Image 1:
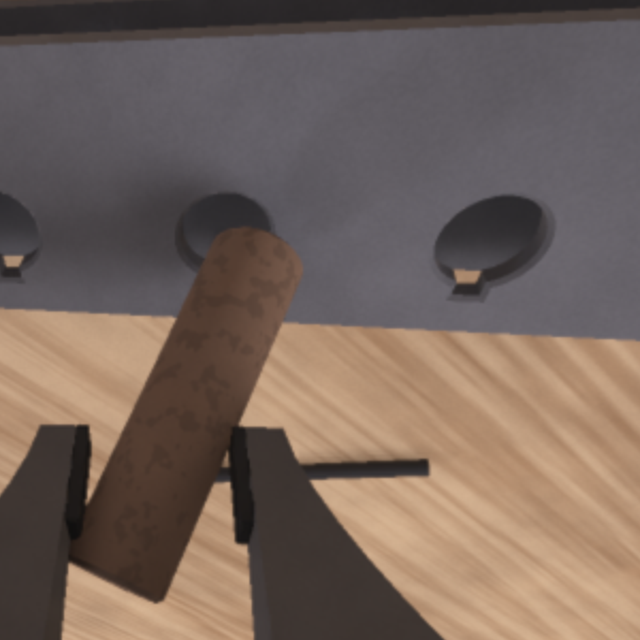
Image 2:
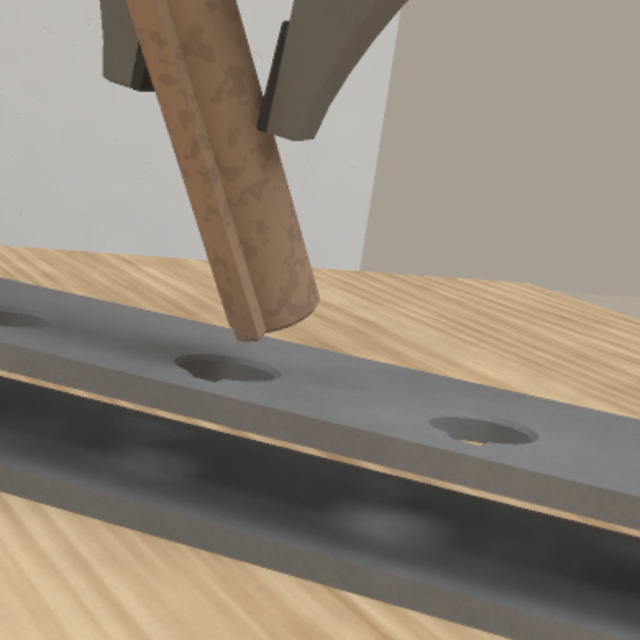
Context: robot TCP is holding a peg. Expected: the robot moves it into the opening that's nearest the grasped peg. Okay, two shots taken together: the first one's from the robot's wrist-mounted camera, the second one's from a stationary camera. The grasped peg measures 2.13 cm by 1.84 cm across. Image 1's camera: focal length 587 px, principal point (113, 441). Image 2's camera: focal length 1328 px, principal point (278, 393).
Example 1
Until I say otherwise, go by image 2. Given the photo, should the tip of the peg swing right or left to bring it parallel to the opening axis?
Left
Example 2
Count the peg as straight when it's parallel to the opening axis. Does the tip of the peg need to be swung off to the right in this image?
No.
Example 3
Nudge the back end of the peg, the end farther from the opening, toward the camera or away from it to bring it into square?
Away from it
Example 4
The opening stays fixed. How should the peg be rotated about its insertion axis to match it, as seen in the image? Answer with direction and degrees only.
counterclockwise 2 degrees
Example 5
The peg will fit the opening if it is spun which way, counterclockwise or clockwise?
counterclockwise
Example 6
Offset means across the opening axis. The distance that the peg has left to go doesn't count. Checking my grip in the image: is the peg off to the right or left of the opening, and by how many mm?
Right, 8 mm
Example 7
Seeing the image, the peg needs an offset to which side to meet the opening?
The left
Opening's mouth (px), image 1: (224, 238)
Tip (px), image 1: (257, 257)
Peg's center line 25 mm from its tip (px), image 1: (208, 366)
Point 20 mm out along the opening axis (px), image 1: (216, 295)
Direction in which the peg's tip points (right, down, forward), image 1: [0.42, -0.88, 0.24]
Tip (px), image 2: (275, 314)
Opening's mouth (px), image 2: (227, 367)
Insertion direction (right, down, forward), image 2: [-0.14, 0.96, 0.23]
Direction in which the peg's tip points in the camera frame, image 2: [0.27, 0.87, 0.42]
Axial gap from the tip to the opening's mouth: 12 mm
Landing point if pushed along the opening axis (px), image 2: (267, 372)
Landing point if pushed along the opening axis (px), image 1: (260, 225)
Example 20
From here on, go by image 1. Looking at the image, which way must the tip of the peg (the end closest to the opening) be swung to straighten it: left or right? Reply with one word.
left
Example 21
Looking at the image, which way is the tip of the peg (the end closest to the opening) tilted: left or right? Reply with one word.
right
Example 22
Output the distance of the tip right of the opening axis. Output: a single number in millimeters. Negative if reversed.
7
